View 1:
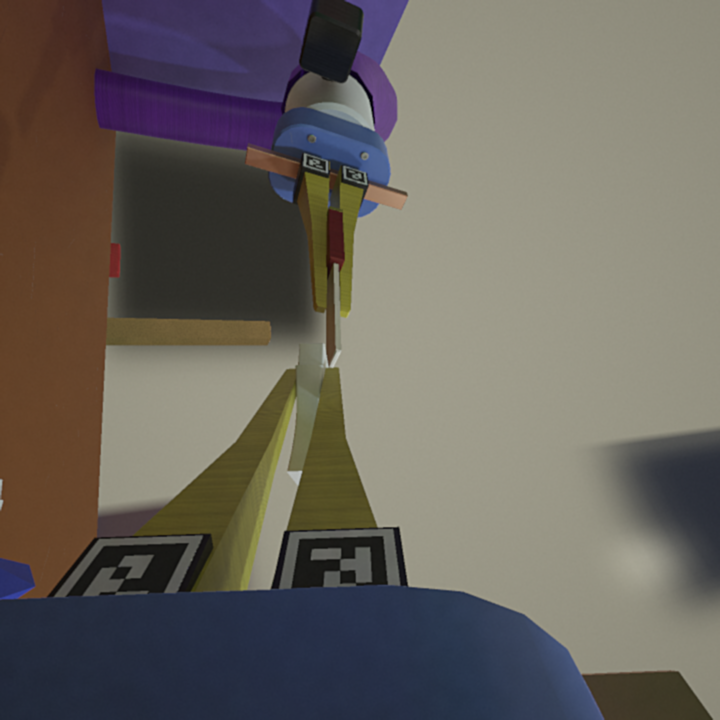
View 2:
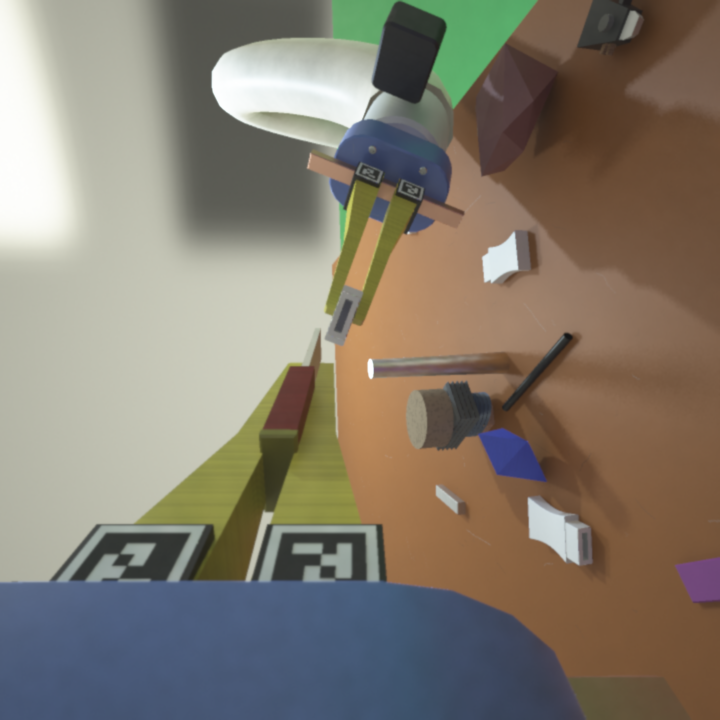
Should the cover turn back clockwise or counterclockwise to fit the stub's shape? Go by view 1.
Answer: clockwise
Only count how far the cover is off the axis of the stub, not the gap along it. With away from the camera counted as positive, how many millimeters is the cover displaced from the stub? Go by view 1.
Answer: -13.3 mm
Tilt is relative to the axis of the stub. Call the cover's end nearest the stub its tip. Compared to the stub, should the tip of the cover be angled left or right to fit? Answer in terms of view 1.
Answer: Left.
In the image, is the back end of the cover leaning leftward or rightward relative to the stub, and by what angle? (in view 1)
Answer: Leftward, 2°
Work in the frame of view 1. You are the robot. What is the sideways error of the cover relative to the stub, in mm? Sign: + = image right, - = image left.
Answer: -7.6 mm
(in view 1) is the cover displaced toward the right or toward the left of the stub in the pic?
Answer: toward the left
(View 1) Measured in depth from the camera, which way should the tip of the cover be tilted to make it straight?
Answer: Away from the camera
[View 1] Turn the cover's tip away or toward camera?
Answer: away
